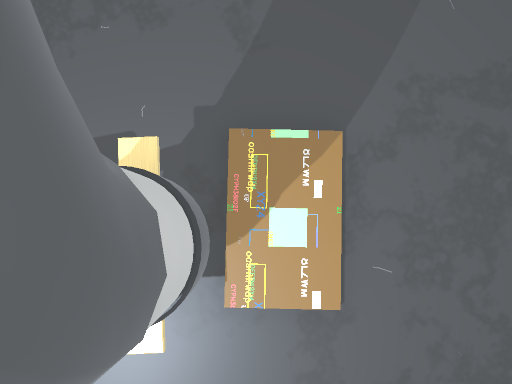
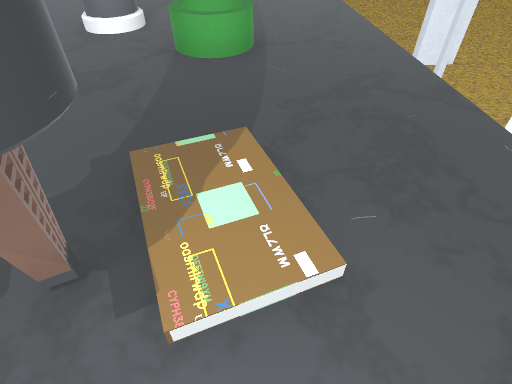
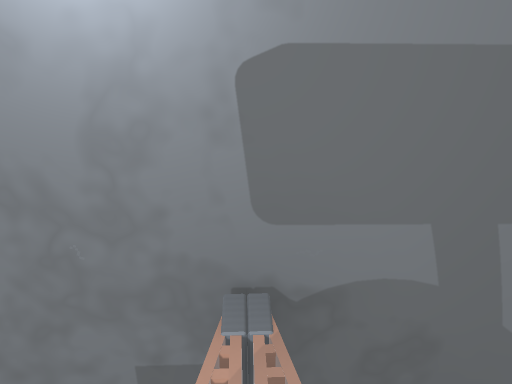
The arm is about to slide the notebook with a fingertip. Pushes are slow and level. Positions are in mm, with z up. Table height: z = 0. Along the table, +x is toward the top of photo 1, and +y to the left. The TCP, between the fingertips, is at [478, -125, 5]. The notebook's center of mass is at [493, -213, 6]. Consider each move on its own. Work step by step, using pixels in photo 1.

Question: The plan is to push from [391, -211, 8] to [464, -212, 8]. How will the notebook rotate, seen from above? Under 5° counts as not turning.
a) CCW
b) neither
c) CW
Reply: Center of mass: [283, 218]
Path: [281, 351] to [283, 255]
The line of the push goes through the center of mass.
That leaves almost no lever to turn it.
Answer: b

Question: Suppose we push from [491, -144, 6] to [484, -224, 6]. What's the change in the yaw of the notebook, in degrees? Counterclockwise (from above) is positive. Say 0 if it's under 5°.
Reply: Center of mass: [283, 218]
Path: [195, 220] to [298, 229]
Looking along the push, its line passes 8 mm right of the center of mass.
Pushing on the right turns it counterclockwise.
Answer: 12

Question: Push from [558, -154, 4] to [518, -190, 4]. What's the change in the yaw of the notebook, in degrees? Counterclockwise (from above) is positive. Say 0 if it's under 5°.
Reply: Center of mass: [283, 218]
Path: [209, 135] to [254, 185]
The line of the push goes through the center of mass.
The fingertip meets that side 47° from head-on, so it slides along it, and the force ends up left of the center of mass.
That turns it clockwise.
Answer: -12
